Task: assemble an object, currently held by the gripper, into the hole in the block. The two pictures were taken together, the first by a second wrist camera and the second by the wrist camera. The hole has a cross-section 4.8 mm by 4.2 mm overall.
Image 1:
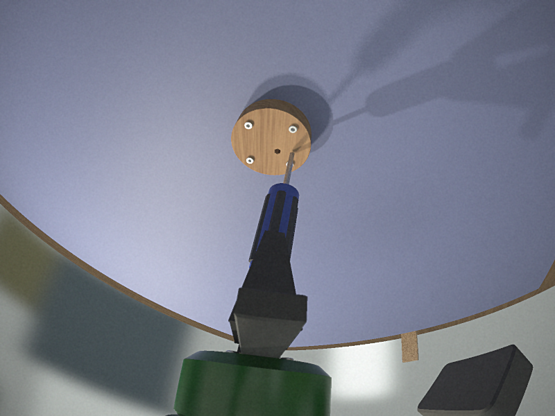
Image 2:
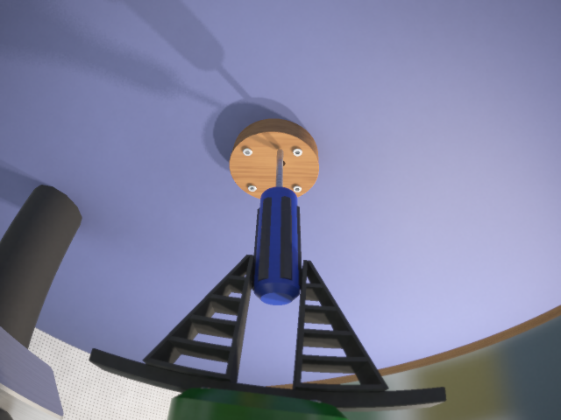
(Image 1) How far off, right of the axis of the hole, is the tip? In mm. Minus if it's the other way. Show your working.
Tip at (292, 153), hole at (277, 151)
Gap along the axis ≈ 1.8 mm
Pushed straight in, it lands at (292, 152)
Its miss has a component of 14.7 px right
Scale that way ≈ 1.34 px/mm
Offset = 14.7 / 1.34 = 11.0 mm
Final answer: 11.0

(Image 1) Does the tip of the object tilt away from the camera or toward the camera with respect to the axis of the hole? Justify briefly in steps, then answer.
Tip at (292, 153)
50 mm back along its center line: (281, 204)
If it were straight, that would be at (285, 202)
The difference has a component of 2.7 px away from the camera
At about 1.14 px/mm, that's 2.7 / 1.14 = 2.4 mm
Its tail end leans asin(2.4 / 50) = 3° that way, so its tip points toward the camera
Final answer: toward

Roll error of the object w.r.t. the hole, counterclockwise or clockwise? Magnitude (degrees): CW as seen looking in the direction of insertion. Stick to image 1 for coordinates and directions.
Unclear from this view: probably between 22° clockwise and 22° counterclockwise. A closer look or another angle would help.

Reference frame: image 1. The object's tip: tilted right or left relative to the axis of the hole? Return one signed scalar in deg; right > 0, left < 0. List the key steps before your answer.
Tip at (292, 153)
50 mm back along its center line: (281, 204)
If it were straight, that would be at (285, 202)
The difference has a component of 3.2 px left
At about 1.67 px/mm, that's 3.2 / 1.67 = 1.9 mm
Its tail end leans asin(1.9 / 50) = 2° that way, so its tip points right
Final answer: 2

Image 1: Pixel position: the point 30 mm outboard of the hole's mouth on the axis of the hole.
(272, 177)

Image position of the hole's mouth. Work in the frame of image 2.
(281, 163)

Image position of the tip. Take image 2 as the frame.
(280, 151)

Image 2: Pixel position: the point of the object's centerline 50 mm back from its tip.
(278, 212)

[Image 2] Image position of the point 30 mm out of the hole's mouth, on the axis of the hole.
(278, 195)

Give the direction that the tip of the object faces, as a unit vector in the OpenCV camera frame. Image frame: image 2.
[0.01, -0.77, 0.64]

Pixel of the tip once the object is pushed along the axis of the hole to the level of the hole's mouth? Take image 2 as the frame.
(280, 149)

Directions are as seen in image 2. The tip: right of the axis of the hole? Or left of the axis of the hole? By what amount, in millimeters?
left, 1.7 mm

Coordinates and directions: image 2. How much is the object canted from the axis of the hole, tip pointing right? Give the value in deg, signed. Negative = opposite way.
-3

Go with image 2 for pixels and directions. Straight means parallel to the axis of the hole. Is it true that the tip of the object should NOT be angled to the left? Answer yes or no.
yes
